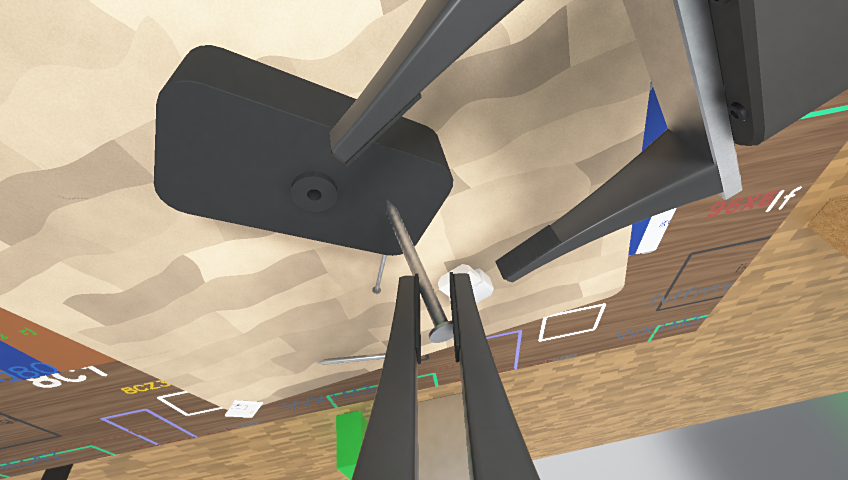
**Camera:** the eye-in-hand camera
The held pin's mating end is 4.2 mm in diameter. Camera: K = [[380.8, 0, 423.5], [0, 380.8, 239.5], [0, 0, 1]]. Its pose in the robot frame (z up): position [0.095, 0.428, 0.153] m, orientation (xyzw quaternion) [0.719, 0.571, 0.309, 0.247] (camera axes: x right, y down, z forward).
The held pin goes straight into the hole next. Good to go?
Not yet. Swing the held pin's tail end 11° left, pivoting on its leading end. Shift the held pin 27 mm left and 5 mm to the far side. Then push it straight in.
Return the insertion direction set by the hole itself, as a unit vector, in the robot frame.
[0.00, 0.00, -1.00]
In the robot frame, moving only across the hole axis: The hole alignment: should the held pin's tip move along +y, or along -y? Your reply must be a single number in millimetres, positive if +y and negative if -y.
-27
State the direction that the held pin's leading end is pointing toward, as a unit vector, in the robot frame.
[-0.06, -0.17, -0.98]
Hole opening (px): (314, 194)
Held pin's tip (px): (386, 200)
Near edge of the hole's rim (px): (313, 189)
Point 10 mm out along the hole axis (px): (313, 212)
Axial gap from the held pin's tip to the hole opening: 10 mm
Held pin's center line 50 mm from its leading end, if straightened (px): (403, 313)
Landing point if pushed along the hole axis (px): (384, 184)
